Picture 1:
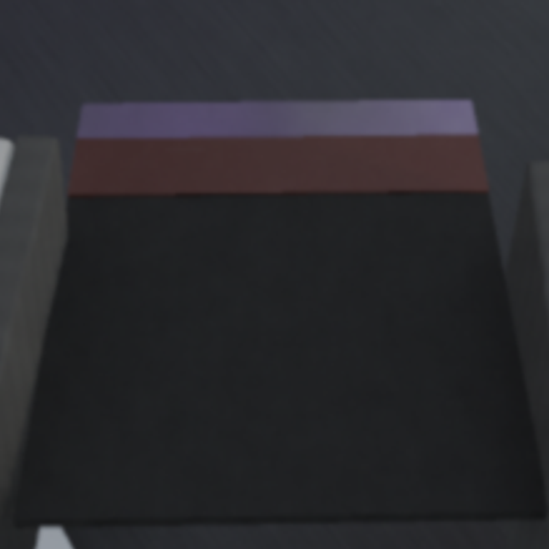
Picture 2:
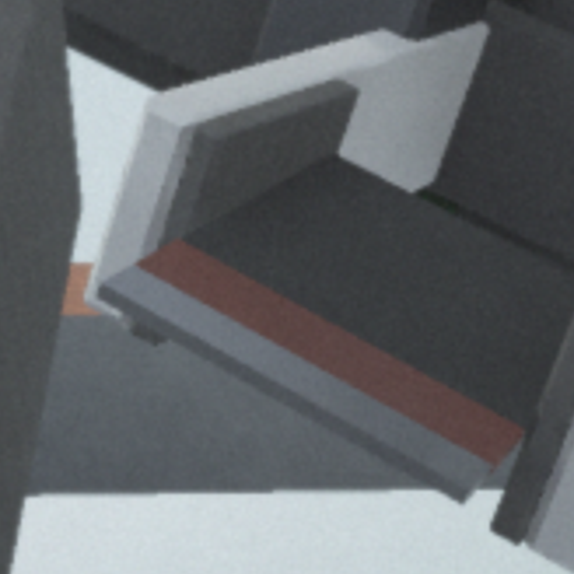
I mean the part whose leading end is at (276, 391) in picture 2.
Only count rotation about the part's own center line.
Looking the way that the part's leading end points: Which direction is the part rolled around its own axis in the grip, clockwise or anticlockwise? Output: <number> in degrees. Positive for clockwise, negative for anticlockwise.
-2
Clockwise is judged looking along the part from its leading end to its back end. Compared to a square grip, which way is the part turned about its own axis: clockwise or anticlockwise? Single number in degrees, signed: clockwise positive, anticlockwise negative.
2
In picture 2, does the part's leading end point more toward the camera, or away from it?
toward
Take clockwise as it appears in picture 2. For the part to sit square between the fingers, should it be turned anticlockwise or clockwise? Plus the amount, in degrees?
anticlockwise, 2°
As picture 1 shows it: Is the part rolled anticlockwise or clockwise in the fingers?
anticlockwise
